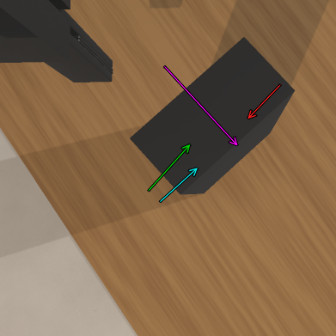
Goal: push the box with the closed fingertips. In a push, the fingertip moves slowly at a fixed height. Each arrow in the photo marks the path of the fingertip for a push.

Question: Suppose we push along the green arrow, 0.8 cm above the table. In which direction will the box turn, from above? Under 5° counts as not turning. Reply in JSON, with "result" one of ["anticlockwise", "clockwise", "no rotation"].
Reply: {"result": "clockwise"}
